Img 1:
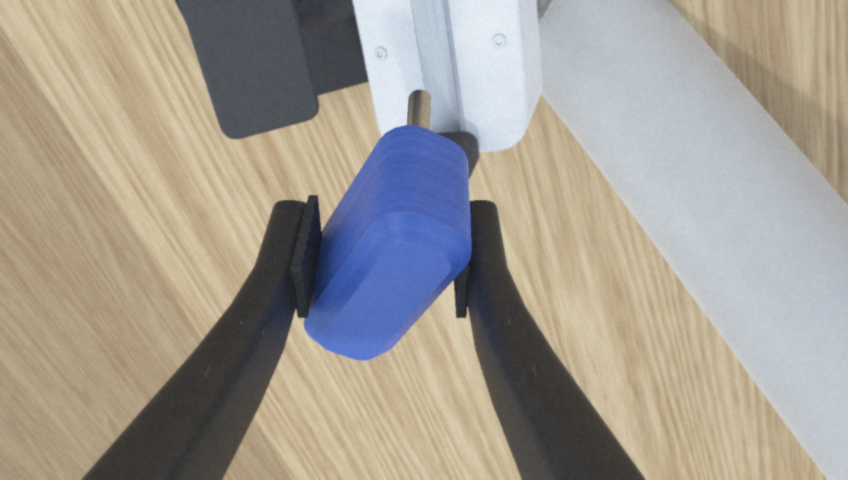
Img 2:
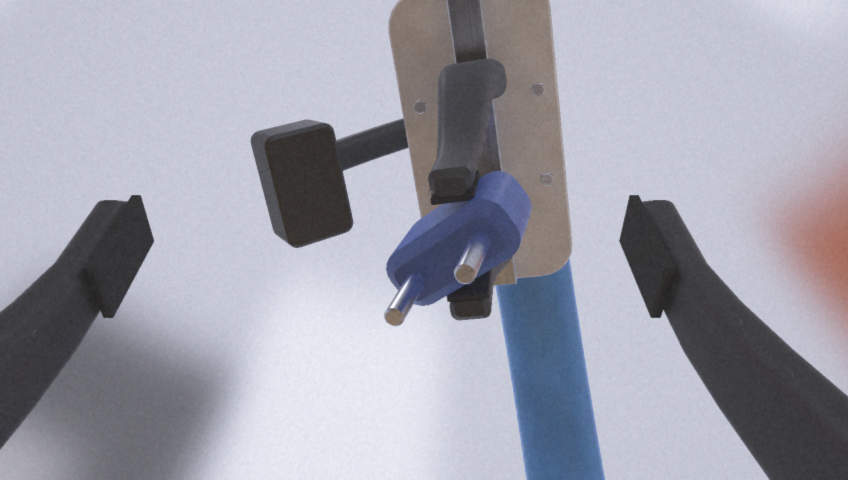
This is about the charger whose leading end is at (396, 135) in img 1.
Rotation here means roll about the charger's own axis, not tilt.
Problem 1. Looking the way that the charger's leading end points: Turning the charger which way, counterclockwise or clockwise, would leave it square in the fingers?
Counterclockwise
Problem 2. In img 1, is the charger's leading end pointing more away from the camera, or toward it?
Away
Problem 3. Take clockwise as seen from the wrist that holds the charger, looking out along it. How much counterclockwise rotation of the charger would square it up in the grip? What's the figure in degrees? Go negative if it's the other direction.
29
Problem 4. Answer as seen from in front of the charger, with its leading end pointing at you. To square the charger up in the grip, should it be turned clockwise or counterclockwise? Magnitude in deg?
29° clockwise
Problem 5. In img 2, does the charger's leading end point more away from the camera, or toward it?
Toward
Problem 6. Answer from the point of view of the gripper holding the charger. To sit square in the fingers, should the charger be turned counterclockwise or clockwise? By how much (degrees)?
29° counterclockwise
